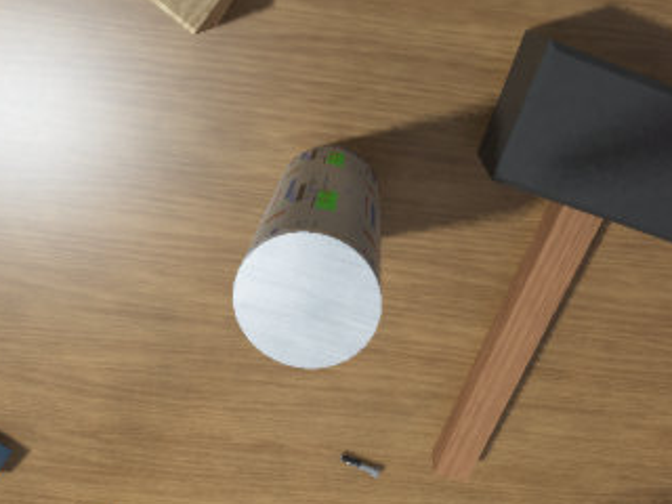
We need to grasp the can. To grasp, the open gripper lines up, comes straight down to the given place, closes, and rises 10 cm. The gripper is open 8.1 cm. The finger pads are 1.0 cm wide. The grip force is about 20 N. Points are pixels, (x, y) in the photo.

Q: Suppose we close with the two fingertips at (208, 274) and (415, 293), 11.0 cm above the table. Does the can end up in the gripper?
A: Yes
